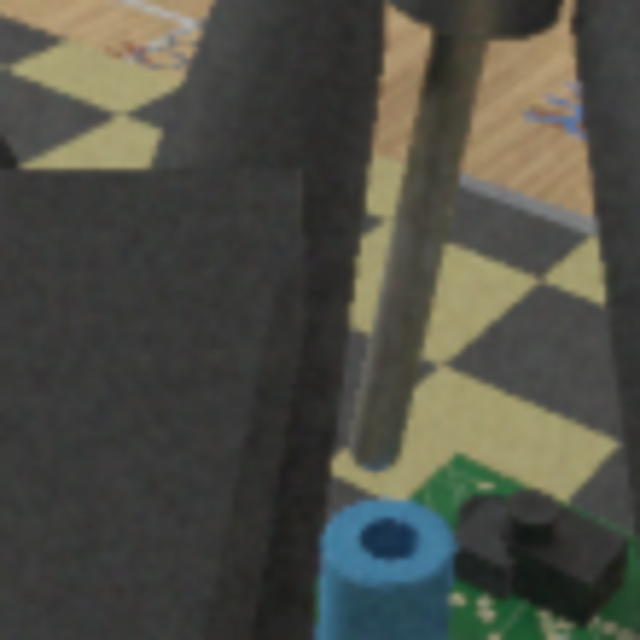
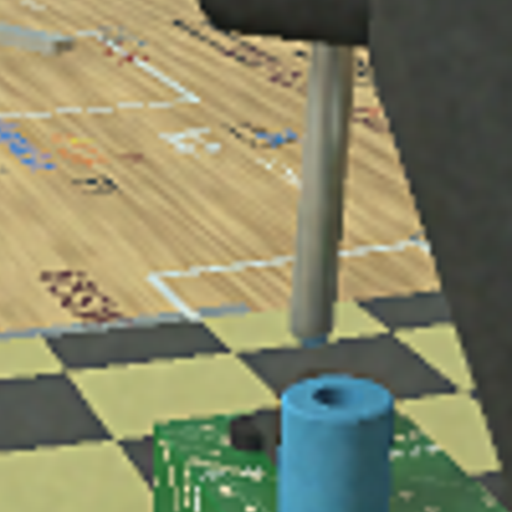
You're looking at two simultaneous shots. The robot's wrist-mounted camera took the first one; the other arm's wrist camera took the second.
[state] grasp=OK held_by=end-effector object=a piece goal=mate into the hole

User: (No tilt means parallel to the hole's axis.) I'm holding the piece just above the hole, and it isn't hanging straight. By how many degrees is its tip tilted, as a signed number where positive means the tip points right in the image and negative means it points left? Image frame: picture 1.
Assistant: -6.5°
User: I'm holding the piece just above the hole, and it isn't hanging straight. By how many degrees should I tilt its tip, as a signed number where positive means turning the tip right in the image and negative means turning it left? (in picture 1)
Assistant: 6.5°
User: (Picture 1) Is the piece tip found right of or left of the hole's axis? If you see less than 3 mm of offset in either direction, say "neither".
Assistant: neither
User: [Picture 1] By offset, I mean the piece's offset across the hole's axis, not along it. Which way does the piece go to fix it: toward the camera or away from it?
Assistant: Toward the camera, 2 mm.
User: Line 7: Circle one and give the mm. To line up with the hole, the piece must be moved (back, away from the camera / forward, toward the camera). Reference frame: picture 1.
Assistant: Forward, toward the camera, 2 mm
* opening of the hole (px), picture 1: (390, 539)
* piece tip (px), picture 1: (370, 466)
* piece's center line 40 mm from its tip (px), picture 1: (459, 43)
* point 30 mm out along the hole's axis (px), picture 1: (413, 231)
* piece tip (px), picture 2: (309, 344)
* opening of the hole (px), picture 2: (338, 396)
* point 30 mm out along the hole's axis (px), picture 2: (345, 104)
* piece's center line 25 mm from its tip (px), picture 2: (329, 94)
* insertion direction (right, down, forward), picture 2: [0.01, 0.99, 0.16]
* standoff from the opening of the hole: 6 mm
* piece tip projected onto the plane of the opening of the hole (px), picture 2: (308, 397)
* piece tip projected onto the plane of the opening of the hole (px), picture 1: (367, 520)
